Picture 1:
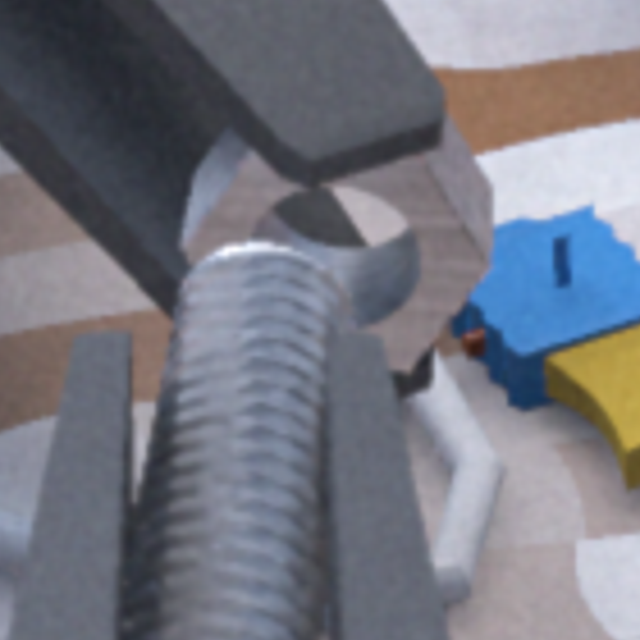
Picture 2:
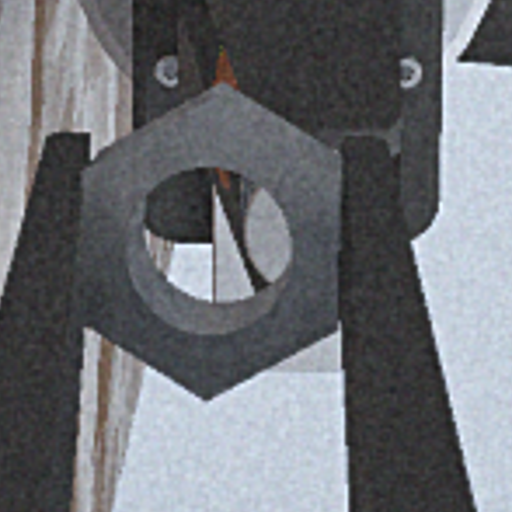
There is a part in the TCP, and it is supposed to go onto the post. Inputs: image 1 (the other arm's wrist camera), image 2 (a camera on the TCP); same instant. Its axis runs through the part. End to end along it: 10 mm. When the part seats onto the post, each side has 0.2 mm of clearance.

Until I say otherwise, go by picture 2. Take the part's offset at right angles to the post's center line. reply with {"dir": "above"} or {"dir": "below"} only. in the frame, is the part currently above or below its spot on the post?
{"dir": "above"}
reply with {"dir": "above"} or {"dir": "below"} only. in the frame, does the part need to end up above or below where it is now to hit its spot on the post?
{"dir": "below"}
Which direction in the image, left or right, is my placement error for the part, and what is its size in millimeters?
Left, 7.7 mm
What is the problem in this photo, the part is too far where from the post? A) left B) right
A
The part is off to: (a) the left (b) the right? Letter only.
a
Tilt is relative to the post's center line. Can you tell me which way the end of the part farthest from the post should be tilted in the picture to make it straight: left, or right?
Right
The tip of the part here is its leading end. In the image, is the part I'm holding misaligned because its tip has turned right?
Yes
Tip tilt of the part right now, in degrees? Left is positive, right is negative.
-5°
